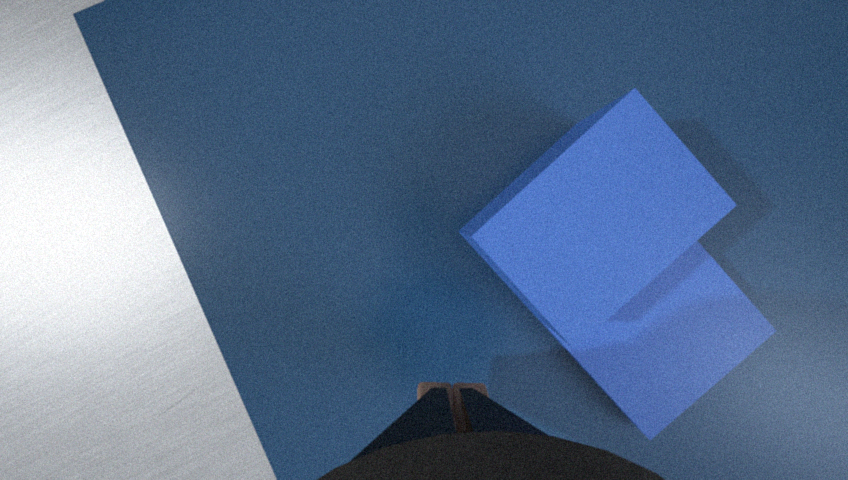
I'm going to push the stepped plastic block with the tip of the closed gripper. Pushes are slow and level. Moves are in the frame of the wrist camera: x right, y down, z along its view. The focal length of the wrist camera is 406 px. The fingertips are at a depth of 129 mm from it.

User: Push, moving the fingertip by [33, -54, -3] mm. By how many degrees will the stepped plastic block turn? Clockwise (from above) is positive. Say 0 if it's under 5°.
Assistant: 25

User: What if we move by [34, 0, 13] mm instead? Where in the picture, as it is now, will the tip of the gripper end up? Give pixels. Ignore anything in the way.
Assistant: [546, 393]

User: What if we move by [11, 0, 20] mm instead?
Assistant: [477, 386]

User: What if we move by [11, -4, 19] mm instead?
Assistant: [478, 377]

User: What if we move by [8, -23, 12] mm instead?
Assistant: [472, 329]

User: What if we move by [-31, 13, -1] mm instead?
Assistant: [352, 453]

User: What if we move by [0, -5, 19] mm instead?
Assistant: [447, 373]
